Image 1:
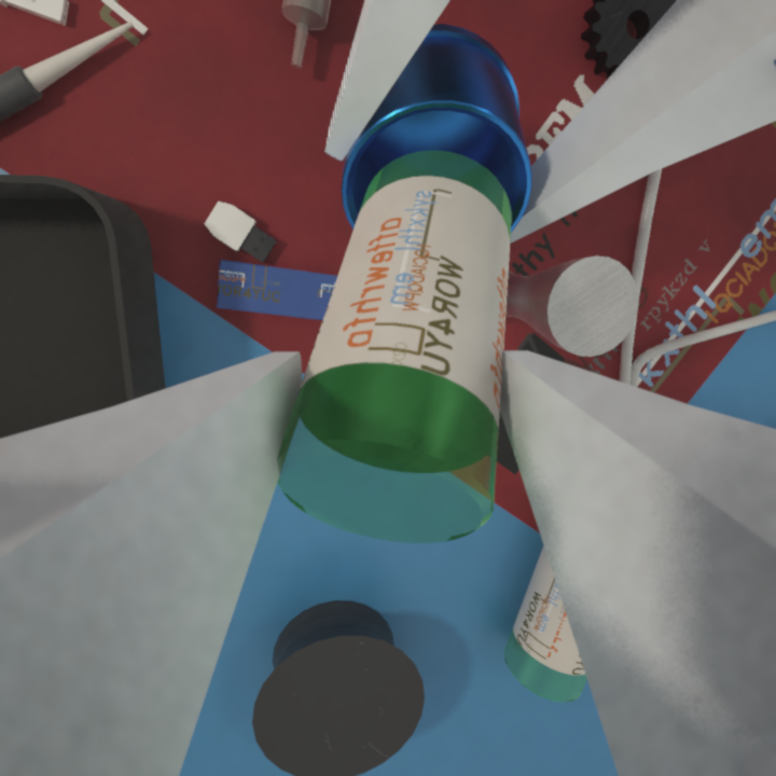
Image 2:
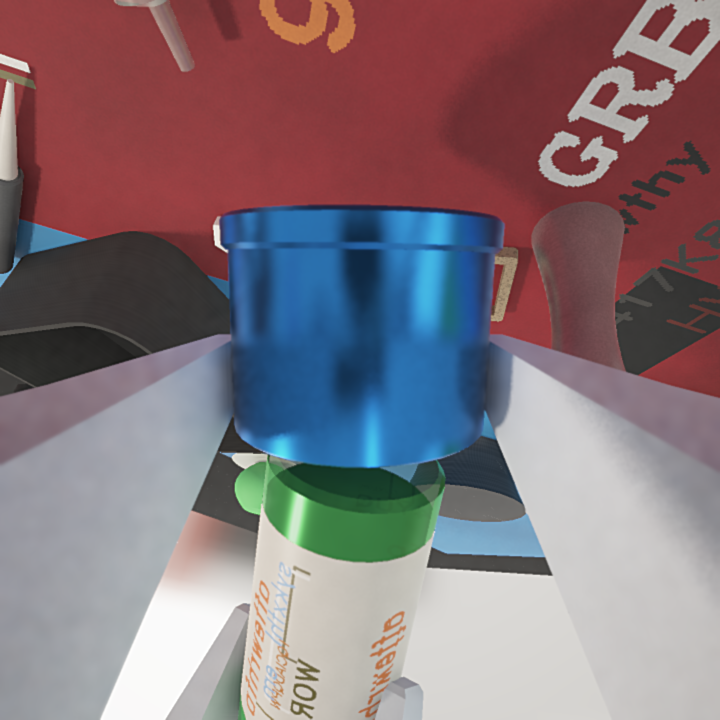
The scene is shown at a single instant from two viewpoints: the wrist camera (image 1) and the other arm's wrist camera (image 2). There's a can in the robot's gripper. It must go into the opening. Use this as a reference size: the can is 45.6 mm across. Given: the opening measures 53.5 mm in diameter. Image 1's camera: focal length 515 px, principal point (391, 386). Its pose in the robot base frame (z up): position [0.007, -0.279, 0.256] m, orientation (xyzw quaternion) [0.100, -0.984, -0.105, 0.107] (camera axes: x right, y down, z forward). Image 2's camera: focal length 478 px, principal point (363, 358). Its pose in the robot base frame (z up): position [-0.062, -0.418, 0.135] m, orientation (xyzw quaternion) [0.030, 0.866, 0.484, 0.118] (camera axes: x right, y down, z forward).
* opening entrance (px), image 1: (435, 198)
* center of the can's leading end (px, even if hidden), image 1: (436, 217)
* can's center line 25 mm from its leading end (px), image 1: (425, 271)
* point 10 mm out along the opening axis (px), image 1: (436, 217)
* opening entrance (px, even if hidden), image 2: (359, 417)
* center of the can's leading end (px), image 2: (358, 453)
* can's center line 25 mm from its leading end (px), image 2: (344, 536)
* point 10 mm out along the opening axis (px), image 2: (358, 454)
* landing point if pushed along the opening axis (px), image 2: (358, 417)
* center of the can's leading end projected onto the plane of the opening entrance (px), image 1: (435, 197)
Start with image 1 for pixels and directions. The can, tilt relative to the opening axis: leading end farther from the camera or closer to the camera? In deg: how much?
1 deg farther
